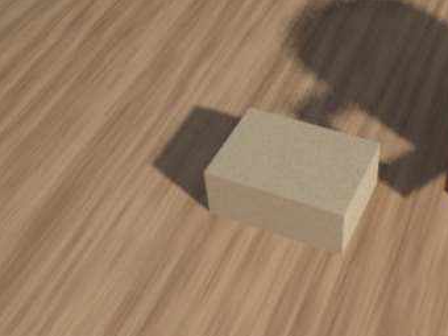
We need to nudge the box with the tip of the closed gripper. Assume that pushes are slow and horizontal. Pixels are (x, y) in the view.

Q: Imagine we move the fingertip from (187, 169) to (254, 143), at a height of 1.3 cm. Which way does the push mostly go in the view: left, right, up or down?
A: right

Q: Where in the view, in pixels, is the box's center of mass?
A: (294, 178)

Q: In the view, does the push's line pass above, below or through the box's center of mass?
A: Above it

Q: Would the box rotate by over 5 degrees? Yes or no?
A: Yes
